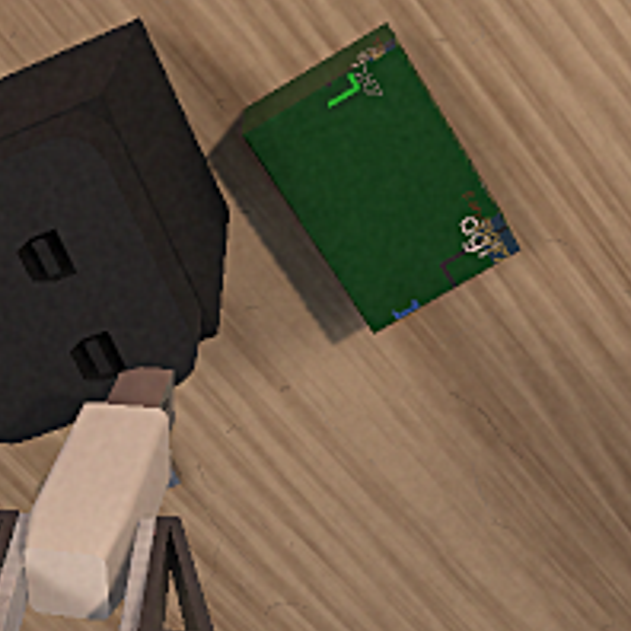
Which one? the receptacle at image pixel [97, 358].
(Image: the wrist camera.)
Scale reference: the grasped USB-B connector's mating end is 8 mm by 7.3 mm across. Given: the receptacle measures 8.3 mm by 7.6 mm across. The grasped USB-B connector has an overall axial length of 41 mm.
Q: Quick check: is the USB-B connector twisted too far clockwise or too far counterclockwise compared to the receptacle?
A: clockwise

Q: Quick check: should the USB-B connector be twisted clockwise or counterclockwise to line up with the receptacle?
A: counterclockwise

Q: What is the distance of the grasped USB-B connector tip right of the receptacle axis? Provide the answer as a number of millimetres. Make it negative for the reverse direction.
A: 8

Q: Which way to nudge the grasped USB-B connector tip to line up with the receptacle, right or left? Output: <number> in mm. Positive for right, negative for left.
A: -8

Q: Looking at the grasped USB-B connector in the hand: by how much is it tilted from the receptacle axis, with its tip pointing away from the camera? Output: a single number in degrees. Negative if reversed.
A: -5

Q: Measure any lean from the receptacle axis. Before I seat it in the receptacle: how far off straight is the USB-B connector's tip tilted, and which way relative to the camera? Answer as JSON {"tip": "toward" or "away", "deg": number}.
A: {"tip": "toward", "deg": 5}

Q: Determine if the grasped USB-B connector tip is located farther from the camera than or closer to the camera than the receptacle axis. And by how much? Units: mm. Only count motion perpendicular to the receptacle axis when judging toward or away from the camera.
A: closer, 16 mm

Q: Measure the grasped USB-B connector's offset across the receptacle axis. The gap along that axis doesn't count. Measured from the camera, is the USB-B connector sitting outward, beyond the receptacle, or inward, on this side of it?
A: Inward

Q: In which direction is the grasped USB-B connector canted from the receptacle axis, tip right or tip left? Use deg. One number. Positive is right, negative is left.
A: 6

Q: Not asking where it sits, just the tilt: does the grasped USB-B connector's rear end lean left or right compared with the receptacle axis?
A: left

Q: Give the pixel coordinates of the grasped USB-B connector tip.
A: (147, 392)

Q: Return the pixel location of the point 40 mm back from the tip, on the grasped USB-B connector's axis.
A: (69, 579)

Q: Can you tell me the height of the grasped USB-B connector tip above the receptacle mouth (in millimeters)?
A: 37 mm

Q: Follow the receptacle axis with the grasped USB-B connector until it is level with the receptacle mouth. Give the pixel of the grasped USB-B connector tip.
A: (168, 284)

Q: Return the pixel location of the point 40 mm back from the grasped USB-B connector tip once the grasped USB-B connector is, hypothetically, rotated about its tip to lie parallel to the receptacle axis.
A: (114, 566)
